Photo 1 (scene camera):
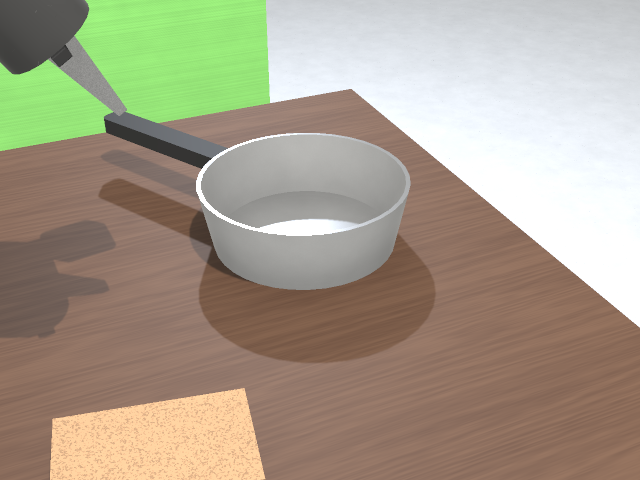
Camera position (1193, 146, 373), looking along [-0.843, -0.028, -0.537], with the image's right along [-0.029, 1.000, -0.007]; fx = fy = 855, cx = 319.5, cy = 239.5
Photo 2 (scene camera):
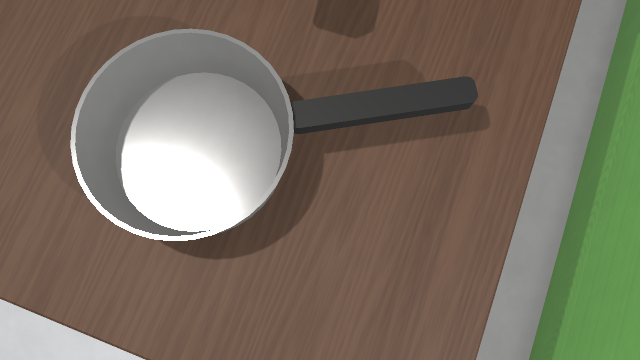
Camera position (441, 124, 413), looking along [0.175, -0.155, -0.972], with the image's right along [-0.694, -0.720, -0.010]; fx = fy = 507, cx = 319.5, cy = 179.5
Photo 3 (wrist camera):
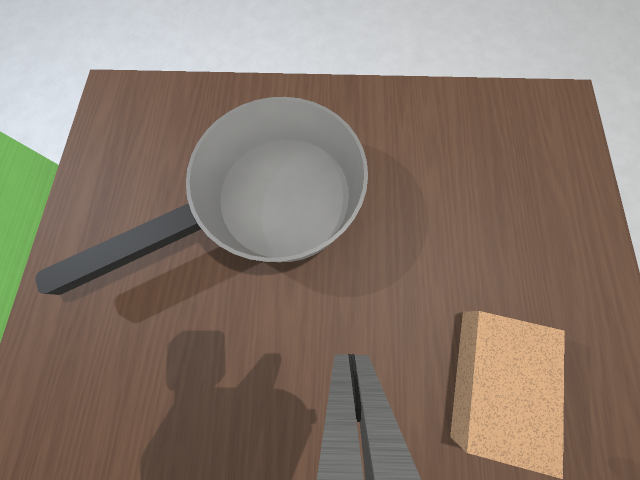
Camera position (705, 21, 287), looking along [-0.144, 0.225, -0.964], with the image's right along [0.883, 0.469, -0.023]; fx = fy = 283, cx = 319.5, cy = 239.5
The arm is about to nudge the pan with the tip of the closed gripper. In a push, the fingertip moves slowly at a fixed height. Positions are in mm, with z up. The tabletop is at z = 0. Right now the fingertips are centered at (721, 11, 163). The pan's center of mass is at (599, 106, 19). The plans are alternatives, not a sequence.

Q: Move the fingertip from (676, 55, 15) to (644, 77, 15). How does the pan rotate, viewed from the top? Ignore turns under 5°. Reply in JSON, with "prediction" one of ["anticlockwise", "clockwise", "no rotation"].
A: {"prediction": "no rotation"}

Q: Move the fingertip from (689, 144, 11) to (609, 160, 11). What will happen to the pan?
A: It slides, and turns counterclockwise by about 25° (seen from above).

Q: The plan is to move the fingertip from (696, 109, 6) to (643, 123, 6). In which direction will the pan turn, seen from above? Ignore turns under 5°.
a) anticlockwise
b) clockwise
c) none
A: a

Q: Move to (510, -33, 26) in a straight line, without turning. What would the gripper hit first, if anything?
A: The pan

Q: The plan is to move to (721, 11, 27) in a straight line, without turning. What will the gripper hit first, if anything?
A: Nothing

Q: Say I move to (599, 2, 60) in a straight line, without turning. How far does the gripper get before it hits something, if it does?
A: All the way

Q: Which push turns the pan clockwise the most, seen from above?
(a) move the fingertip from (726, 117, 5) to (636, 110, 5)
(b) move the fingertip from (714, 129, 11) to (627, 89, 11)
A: (b)

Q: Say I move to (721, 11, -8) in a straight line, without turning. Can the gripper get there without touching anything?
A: No.
